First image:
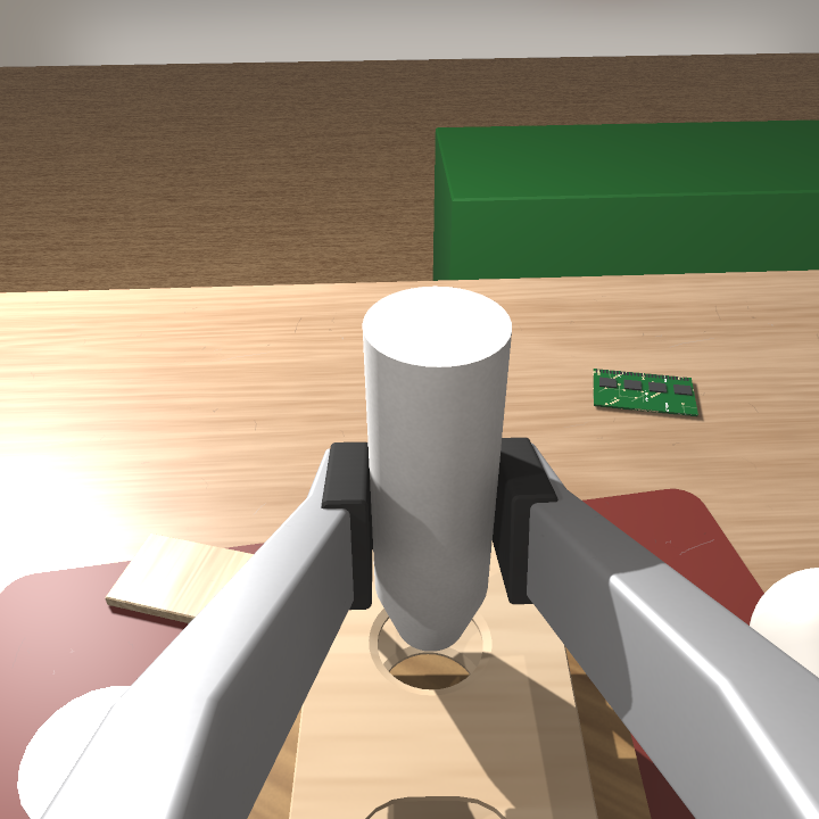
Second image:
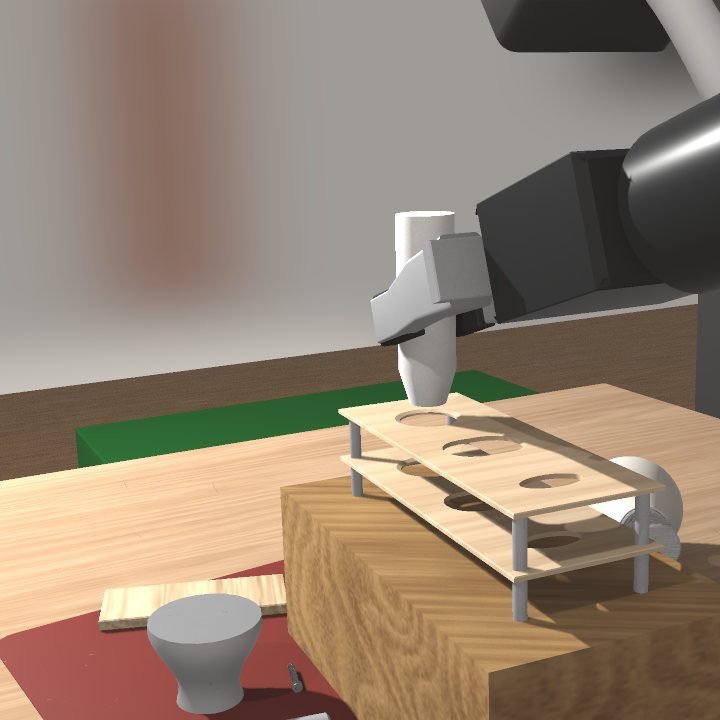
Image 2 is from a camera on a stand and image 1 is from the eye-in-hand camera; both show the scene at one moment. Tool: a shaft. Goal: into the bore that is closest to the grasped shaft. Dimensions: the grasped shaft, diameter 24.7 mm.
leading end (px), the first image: (430, 621)
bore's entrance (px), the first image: (430, 639)
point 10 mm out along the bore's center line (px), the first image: (430, 613)
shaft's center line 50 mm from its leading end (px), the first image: (433, 461)
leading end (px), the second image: (428, 402)
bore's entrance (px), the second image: (428, 417)
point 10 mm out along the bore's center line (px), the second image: (428, 395)
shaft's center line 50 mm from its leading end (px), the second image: (425, 287)
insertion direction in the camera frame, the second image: [0.04, 0.98, 0.21]
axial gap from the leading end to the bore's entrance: 6.9 mm
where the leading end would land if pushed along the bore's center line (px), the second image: (428, 417)
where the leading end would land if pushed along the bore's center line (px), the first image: (429, 639)
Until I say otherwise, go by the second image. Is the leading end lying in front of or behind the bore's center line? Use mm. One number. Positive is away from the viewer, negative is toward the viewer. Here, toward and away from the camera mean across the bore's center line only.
0.0
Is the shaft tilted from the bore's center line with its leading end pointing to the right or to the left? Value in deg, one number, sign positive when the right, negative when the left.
-0.3
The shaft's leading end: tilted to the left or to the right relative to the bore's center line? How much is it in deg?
left, 0.3 degrees
